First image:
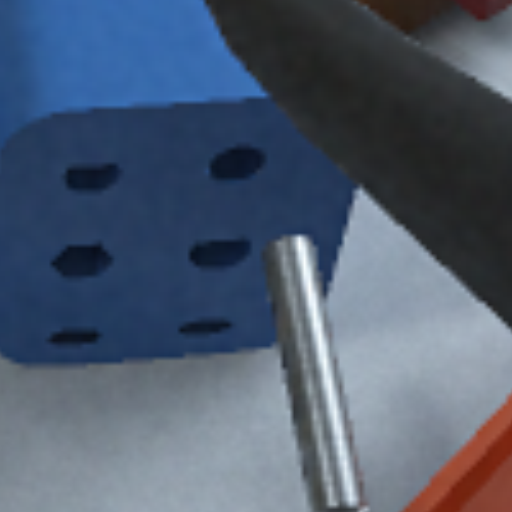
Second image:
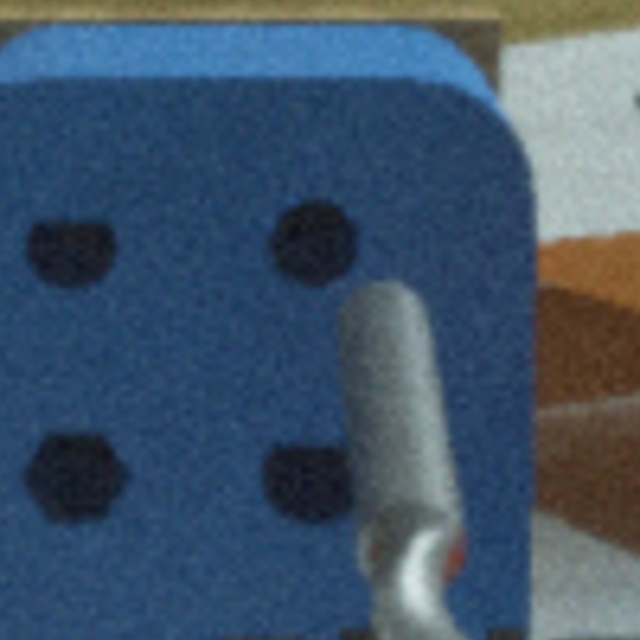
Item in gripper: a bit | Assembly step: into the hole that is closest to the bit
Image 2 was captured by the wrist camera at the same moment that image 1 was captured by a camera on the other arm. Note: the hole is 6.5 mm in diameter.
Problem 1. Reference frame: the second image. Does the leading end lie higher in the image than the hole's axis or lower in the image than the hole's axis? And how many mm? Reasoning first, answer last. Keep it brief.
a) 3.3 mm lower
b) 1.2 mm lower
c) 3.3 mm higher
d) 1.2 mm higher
Leading end at x=381, y=319, hole at x=315, y=245
Gap along the axis ≈ 9.9 mm
Pushed straight in, it lands at x=375, y=289
Its miss has a component of 45.1 px down in the image
Scale that way ≈ 13.74 px/mm
Offset = 45.1 / 13.74 = 3.3 mm
So: a

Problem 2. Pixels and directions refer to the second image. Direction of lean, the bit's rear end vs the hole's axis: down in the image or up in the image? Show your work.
Leading end at x=381, y=319
30 mm back along its center line: x=407, y=521
If it were straight, that would be at x=405, y=433
The difference has a component of 90.5 px down in the image
At about 16.8 px/mm, that's 90.5 / 16.8 = 5.4 mm
Its rear end leans asin(5.4 / 30) = 10° that way, so its leading end points up in the image
So: down

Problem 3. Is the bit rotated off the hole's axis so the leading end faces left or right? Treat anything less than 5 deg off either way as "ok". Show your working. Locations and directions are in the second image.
Leading end at x=381, y=319
30 mm back along its center line: x=407, y=521
If it were straight, that would be at x=405, y=433
The difference has a component of 2.1 px right
At about 17.38 px/mm, that's 2.1 / 17.38 = 0.1 mm
Its rear end leans asin(0.1 / 30) = 0° that way
So: ok

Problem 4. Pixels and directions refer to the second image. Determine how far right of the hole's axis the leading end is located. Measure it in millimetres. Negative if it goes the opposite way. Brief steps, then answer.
Leading end at x=381, y=319, hole at x=315, y=245
Gap along the axis ≈ 9.9 mm
Pushed straight in, it lands at x=375, y=289
Its miss has a component of 60.0 px right
Scale that way ≈ 14.02 px/mm
Offset = 60.0 / 14.02 = 4.3 mm
So: 4.3

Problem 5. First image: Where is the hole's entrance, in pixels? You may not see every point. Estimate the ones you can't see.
x=237, y=165

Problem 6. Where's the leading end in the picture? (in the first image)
x=286, y=244

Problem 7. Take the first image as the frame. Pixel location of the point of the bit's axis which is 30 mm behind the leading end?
x=333, y=483

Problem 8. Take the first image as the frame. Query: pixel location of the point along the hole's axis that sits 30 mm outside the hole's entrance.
x=288, y=375

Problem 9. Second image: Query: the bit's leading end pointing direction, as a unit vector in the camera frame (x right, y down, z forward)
[-0.07, -0.36, 0.93]

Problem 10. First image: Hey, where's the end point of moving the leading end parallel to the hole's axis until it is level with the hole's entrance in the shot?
x=269, y=179
